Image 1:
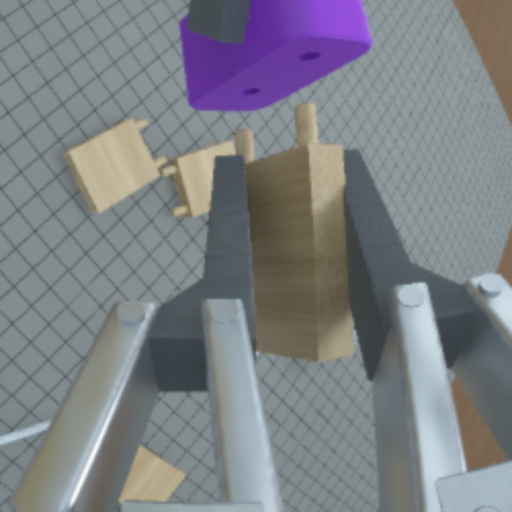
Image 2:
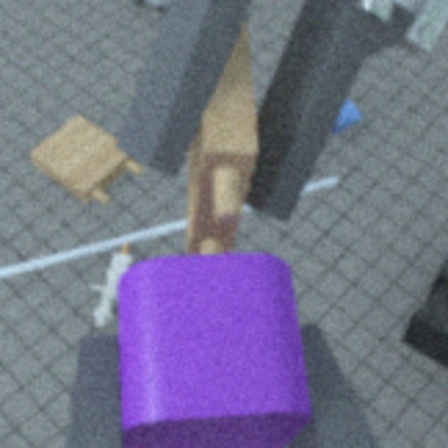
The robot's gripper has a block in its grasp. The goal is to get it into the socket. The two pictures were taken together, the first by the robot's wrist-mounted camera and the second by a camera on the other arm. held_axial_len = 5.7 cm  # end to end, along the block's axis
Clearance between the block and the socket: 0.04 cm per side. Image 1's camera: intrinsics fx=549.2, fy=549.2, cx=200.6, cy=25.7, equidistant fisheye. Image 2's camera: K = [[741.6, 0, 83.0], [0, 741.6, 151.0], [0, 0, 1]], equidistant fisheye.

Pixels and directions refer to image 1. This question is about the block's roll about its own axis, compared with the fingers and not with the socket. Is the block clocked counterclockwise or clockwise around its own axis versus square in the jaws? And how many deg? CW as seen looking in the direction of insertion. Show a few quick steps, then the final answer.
Across its leading end, its midline runs from [264, 117] to [279, 119]
Square in the fingers, that would run from [262, 118] to [281, 118]
So it's rolled about 31° clockwise
Final answer: clockwise, 31°
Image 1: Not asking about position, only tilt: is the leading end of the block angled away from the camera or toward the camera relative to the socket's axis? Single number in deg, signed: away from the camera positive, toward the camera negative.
1
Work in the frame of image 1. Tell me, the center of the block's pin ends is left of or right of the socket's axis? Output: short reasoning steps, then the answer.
Leading end at [272, 118], socket at [277, 75]
Gap along the axis ≈ 11.4 mm
Pushed straight in, it lands at [264, 75]
Its miss has a component of 12.6 px left
Scale that way ≈ 3.92 px/mm
Offset = 12.6 / 3.92 = 3.2 mm
Final answer: left
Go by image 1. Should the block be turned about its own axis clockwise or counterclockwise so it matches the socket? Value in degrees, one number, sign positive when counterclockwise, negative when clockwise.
-1
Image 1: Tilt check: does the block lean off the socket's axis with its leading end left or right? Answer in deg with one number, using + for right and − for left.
6
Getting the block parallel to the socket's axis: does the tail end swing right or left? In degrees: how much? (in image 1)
right, 6°
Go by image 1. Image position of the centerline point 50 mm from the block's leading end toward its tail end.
[280, 323]
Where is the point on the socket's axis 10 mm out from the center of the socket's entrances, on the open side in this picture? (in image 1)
[284, 112]
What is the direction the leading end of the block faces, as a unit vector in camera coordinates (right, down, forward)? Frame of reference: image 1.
[-0.01, -0.91, 0.42]
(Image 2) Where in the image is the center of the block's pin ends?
[219, 255]
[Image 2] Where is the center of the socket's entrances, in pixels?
[205, 311]
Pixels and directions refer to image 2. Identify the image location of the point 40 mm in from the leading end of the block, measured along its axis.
[215, 97]
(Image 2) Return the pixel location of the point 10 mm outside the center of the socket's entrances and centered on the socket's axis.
[201, 262]
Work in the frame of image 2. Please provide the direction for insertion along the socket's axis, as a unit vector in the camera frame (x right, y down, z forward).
[0.01, 0.82, -0.57]
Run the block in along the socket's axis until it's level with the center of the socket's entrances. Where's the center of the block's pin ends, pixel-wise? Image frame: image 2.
[225, 311]
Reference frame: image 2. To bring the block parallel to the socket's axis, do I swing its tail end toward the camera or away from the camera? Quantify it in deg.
toward, 4°
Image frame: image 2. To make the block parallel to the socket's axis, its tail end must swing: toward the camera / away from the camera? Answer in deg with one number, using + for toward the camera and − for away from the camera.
4
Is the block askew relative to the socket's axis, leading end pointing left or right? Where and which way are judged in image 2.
left
